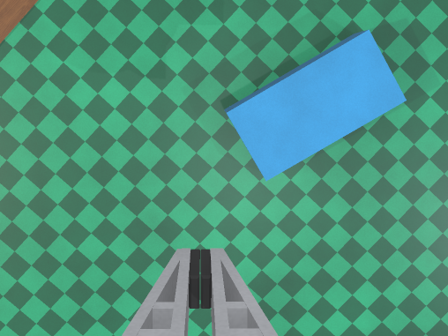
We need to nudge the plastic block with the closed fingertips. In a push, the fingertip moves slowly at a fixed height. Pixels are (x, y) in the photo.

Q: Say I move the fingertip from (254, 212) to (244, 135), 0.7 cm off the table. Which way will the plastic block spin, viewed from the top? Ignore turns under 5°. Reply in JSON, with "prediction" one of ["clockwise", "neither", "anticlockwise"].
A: {"prediction": "clockwise"}
